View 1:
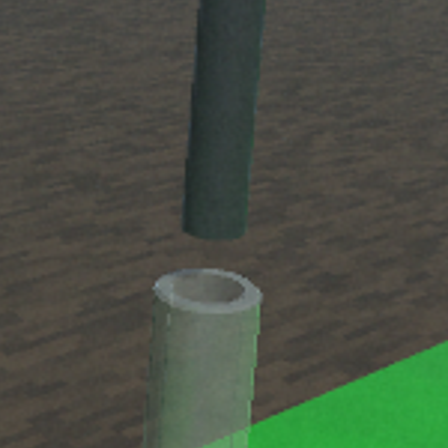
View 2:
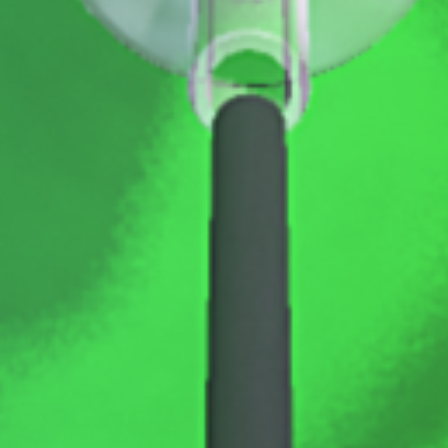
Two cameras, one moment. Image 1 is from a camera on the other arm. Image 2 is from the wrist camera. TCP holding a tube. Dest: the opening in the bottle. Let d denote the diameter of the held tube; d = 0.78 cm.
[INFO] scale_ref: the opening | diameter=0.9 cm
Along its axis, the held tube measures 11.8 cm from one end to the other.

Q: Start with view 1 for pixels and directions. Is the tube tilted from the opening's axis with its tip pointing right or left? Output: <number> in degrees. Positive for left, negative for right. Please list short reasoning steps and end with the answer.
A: Tip at [213, 228]
20 mm back along its center line: [226, 66]
If it were straight, that would be at [226, 66]
The difference has a component of 0.0 px left
At about 8.58 px/mm, that's 0.0 / 8.58 = 0.0 mm
Its tail end leans asin(0.0 / 20) = 0° that way
Answer: 0
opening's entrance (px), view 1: [208, 288]
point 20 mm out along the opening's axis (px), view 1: [221, 128]
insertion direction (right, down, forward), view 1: [-0.08, 0.98, 0.19]
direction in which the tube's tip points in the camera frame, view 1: [-0.08, 0.98, 0.19]
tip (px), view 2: [249, 129]
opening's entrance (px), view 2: [249, 90]
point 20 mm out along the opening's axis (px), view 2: [249, 196]
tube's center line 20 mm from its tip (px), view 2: [249, 240]
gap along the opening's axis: 7.6 mm
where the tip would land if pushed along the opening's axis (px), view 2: [249, 90]
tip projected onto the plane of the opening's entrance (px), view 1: [208, 288]
